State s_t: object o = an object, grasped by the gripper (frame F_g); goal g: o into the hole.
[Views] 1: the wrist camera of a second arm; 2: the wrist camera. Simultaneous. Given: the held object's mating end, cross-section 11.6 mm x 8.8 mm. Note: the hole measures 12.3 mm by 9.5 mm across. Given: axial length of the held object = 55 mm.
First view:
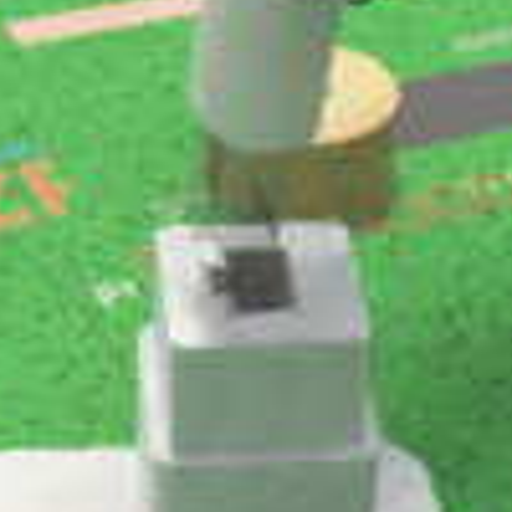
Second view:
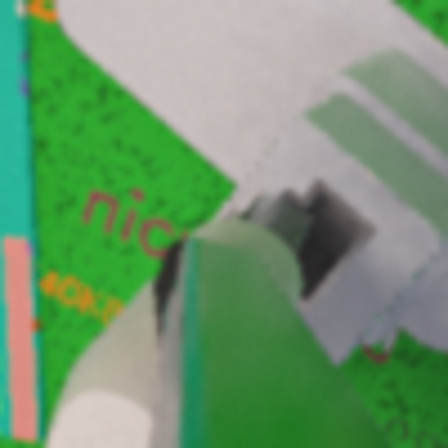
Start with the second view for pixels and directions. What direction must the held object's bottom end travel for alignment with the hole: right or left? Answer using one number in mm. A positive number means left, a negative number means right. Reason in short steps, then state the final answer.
Tip at (269, 245), hole at (312, 246)
Gap along the axis ≈ 7.4 mm
Pushed straight in, it lands at (290, 228)
Its miss has a component of 22.3 px left
Scale that way ≈ 8.0 px/mm
Offset = 22.3 / 8.0 = 2.8 mm
Answer: -2.8
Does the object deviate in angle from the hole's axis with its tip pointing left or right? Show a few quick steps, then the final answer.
Tip at (269, 245)
50 mm back along its center line: (124, 435)
If it were straight, that would be at (72, 400)
The difference has a component of 50.8 px right
At about 10.44 px/mm, that's 50.8 / 10.44 = 4.9 mm
Its rear end leans asin(4.9 / 50) = 6° that way, so its tip points left
Answer: left
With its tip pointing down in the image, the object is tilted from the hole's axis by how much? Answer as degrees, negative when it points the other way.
-3
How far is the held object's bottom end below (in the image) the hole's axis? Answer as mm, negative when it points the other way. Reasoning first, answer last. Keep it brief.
Tip at (269, 245), hole at (312, 246)
Gap along the axis ≈ 7.4 mm
Pushed straight in, it lands at (290, 228)
Its miss has a component of 15.8 px up in the image
Scale that way ≈ 8.05 px/mm
Offset = 15.8 / 8.05 = 2.0 mm
Answer: -2.0
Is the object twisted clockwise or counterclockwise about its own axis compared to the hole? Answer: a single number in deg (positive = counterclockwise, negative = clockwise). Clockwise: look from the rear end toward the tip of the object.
13
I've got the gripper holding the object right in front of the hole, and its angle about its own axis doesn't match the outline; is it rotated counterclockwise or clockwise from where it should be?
It's rotated 13° counterclockwise from where it should be.
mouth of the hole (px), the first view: (261, 280)
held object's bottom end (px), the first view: (233, 228)
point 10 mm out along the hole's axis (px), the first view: (264, 208)
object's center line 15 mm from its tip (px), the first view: (253, 115)
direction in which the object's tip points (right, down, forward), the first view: [-0.22, 0.87, 0.44]
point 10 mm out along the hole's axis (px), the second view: (284, 270)
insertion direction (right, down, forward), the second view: [0.38, -0.22, 0.90]
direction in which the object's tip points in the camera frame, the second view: [0.29, -0.28, 0.92]
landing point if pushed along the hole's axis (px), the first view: (231, 281)
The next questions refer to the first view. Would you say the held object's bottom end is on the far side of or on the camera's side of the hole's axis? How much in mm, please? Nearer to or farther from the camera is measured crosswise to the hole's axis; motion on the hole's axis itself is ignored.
0.5 mm to the camera's side
